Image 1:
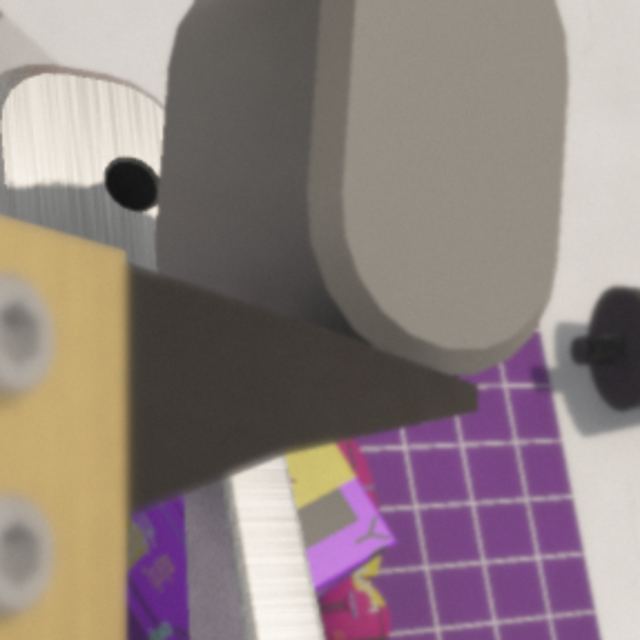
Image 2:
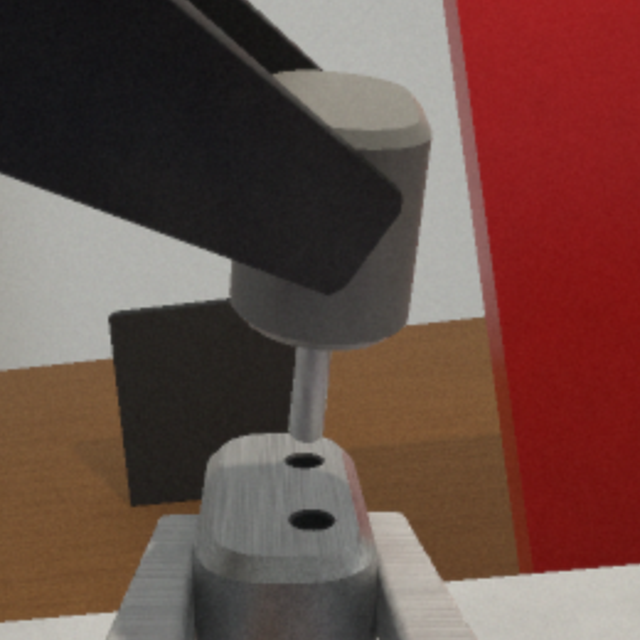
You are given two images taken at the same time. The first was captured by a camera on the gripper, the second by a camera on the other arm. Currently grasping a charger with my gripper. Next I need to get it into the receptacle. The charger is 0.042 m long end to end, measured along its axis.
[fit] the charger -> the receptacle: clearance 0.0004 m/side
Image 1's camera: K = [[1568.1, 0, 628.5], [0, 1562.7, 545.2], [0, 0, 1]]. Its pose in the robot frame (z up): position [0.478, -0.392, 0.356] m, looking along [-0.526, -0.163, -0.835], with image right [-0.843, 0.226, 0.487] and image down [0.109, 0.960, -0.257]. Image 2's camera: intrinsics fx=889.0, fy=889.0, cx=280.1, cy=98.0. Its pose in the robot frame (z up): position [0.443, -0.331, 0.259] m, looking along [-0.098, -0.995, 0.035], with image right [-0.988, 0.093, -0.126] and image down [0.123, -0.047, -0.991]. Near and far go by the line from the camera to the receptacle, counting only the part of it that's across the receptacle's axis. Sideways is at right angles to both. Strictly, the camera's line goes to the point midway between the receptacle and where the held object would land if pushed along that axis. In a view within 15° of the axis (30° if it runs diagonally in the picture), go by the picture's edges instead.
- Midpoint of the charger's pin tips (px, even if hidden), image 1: x=189, y=217
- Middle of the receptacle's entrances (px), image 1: x=142, y=272
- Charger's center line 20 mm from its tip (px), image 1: x=302, y=180
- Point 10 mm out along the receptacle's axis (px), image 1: x=180, y=233
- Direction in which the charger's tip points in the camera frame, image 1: [-0.68, 0.00, 0.74]
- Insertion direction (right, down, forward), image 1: [-0.59, 0.24, 0.77]
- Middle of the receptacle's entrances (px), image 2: x=307, y=487
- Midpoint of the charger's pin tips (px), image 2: x=307, y=394
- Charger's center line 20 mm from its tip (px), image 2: x=322, y=259
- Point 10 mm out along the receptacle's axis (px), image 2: x=307, y=414
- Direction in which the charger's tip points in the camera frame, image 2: [-0.09, 0.97, 0.22]
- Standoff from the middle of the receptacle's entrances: 12 mm
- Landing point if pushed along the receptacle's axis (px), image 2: x=308, y=485
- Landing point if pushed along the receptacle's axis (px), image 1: x=142, y=266
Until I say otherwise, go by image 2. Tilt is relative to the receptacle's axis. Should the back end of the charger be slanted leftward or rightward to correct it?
It should be slanted leftward.
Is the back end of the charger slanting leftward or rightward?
It slants rightward.
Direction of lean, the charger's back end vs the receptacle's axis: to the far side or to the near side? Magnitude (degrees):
13° to the near side
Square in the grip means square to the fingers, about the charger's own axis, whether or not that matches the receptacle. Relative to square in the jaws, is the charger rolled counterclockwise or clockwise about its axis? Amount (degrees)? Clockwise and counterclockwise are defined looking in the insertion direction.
4° clockwise
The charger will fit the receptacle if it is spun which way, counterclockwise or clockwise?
counterclockwise
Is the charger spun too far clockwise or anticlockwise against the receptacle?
clockwise
